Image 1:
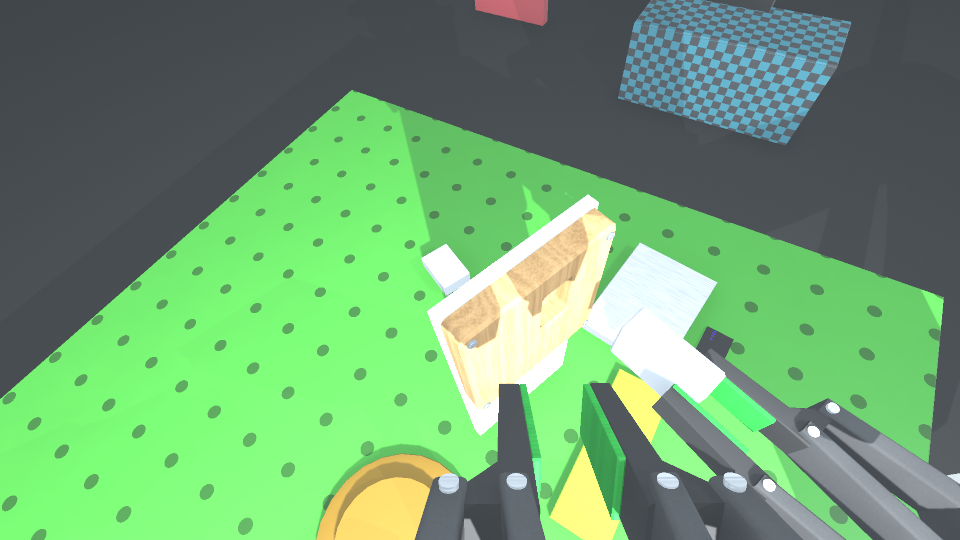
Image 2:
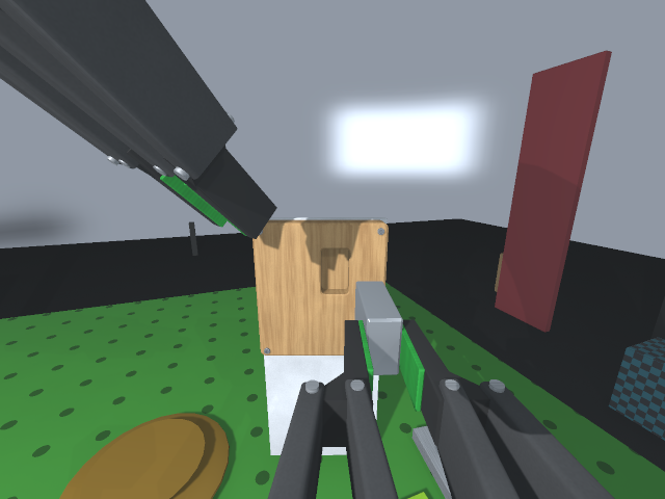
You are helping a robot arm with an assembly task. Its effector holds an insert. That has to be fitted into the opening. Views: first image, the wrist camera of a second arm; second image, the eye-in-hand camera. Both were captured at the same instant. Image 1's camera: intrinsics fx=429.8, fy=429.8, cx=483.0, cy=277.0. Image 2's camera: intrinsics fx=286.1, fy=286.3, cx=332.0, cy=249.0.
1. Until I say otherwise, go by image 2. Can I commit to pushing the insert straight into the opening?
Not yet. Shift the insert 18.0 mm to the left and 13.5 mm nearer to the camera. Then push it straight in.

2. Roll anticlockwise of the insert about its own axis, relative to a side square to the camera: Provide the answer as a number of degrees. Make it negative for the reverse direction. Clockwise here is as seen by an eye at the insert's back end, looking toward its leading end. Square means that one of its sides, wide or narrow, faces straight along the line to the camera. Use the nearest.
-19.0

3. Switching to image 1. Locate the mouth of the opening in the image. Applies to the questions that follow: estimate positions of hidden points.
(556, 304)

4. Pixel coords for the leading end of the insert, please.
(625, 328)

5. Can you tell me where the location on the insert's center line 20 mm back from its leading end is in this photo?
(657, 356)

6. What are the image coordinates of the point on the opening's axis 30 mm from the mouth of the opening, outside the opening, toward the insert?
(601, 345)

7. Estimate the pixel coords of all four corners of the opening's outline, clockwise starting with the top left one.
(543, 299), (574, 275), (568, 308), (541, 330)

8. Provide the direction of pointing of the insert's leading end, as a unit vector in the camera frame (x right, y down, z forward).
[-0.65, -0.63, 0.42]

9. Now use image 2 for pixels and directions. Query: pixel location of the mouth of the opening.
(335, 272)

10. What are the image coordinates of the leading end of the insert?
(368, 303)

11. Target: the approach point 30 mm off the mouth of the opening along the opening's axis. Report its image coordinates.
(335, 288)

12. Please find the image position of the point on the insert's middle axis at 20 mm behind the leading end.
(374, 320)

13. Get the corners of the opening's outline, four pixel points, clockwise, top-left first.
(320, 249), (349, 249), (348, 294), (321, 294)

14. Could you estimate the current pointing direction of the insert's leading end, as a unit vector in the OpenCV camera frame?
[-0.04, -0.28, 0.96]

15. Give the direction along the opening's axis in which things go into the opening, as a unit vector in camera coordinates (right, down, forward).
[-0.01, -0.26, 0.97]

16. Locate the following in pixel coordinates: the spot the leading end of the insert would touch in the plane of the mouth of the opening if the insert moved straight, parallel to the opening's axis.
(363, 285)

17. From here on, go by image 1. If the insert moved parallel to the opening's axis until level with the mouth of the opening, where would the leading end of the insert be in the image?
(582, 291)
